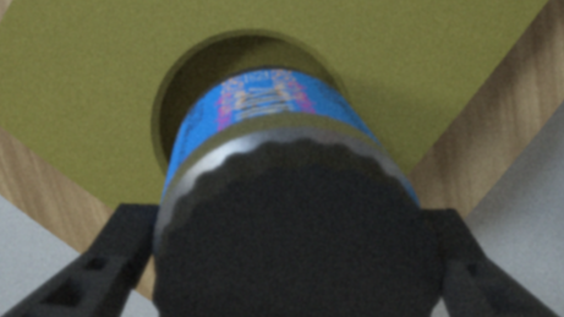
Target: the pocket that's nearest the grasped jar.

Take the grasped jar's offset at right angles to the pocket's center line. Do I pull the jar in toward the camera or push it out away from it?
Pull it in toward the camera, 4 mm.

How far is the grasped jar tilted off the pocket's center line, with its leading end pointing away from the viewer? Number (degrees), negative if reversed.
-1

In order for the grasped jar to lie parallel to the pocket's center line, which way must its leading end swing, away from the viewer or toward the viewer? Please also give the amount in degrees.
away, 1 degree

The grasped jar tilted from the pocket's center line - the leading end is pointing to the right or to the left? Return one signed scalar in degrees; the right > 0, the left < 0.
-7

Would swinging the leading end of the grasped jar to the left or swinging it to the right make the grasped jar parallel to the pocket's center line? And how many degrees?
right, 7 degrees
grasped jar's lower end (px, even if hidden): (269, 156)
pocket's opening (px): (252, 132)
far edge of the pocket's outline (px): (237, 219)
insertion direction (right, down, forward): [0.01, -0.29, 0.96]
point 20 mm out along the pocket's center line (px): (246, 154)
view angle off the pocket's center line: 17 degrees
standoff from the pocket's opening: 0.007 m
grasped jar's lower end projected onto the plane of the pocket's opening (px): (270, 148)
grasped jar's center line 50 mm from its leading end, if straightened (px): (260, 236)
